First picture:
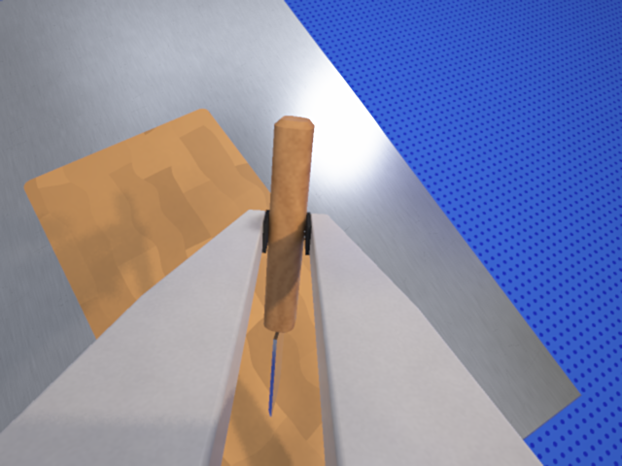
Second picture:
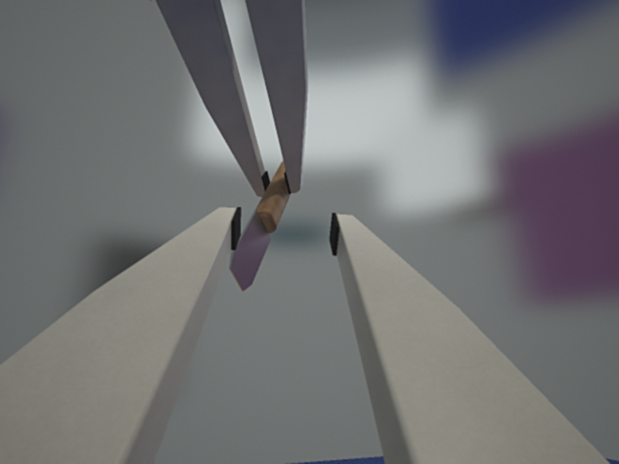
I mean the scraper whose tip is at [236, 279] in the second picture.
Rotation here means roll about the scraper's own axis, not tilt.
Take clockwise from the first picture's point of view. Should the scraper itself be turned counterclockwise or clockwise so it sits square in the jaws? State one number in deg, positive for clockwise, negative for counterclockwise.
-9
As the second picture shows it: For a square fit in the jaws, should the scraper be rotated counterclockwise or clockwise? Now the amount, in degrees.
9 degrees clockwise
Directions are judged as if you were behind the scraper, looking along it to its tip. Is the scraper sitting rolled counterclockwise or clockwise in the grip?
Clockwise
